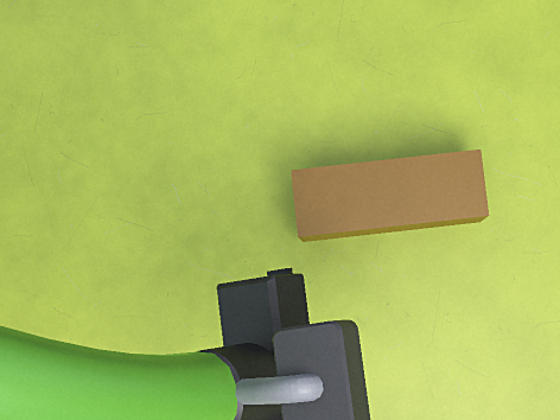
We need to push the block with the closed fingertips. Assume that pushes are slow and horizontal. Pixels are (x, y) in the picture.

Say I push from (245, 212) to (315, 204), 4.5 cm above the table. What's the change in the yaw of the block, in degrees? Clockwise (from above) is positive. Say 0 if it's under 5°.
0
